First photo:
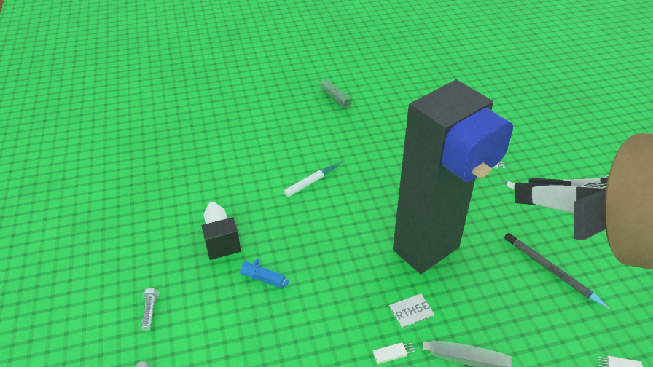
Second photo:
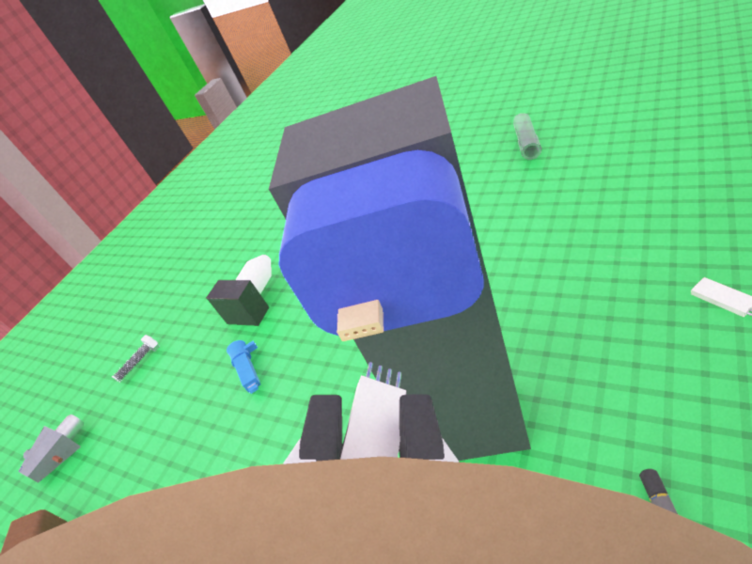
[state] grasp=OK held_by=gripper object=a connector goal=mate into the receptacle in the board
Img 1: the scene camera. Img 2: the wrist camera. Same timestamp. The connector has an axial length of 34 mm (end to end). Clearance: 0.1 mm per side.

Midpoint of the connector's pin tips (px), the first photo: (503, 181)
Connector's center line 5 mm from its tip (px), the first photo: (508, 183)
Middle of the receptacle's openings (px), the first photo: (486, 173)
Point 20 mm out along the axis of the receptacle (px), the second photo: (359, 395)
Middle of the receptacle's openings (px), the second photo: (360, 331)

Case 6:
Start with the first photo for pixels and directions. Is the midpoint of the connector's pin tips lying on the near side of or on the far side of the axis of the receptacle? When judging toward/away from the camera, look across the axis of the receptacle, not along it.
Far side

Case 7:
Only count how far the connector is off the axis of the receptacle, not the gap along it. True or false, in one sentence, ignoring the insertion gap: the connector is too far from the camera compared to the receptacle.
True, it is too far from the camera.

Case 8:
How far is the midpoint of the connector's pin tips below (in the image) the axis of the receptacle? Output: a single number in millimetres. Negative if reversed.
-2.6

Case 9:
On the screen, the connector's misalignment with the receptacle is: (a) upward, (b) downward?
(a) upward

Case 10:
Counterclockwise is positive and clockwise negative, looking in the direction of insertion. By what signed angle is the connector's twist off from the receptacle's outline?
-35°

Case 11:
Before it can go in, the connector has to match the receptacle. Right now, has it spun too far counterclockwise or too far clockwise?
clockwise
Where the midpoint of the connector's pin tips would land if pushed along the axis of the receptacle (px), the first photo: (491, 172)
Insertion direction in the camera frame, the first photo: [-0.62, -0.54, 0.57]

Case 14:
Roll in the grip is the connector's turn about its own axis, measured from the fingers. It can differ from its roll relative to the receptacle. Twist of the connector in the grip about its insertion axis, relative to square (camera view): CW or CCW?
CW

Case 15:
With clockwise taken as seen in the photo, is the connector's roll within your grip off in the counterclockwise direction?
No

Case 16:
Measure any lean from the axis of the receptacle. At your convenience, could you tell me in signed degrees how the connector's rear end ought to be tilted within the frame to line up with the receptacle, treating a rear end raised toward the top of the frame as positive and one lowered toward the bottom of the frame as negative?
-9°

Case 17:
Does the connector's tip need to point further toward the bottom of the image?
No
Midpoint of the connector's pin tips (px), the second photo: (385, 368)
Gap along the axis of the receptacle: 11.9 mm
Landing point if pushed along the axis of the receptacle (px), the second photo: (384, 332)
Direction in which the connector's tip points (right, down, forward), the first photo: [-0.54, -0.33, 0.77]

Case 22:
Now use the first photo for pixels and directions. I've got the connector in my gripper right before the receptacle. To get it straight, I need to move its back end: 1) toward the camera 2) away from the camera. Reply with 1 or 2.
2

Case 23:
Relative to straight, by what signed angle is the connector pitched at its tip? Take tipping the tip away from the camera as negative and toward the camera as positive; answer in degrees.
-15°
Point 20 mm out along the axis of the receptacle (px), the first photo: (507, 188)

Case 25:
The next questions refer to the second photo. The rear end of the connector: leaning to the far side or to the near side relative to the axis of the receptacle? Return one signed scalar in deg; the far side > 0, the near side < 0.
-15

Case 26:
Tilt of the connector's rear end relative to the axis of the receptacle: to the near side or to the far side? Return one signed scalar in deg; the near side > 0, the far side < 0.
15

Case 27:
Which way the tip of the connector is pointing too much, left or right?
It points too much to the right.

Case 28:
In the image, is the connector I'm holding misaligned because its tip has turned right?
Yes
